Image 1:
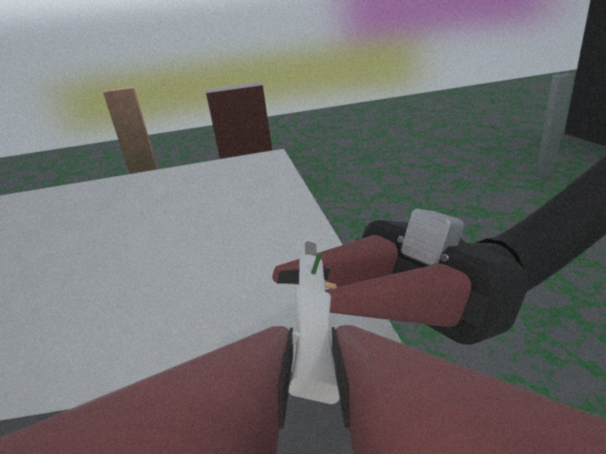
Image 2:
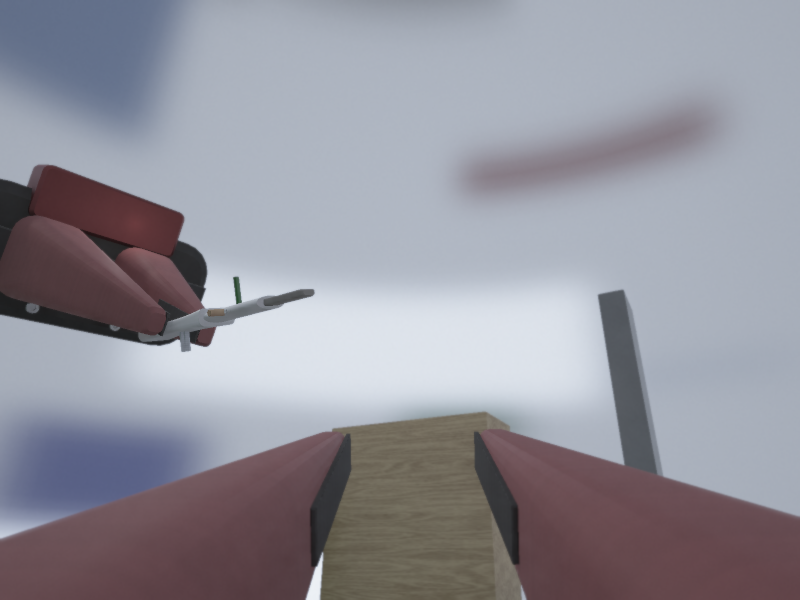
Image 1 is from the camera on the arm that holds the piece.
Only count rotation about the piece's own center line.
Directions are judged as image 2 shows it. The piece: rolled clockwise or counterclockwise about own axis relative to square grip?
counterclockwise
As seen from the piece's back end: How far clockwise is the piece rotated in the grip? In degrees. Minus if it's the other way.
17
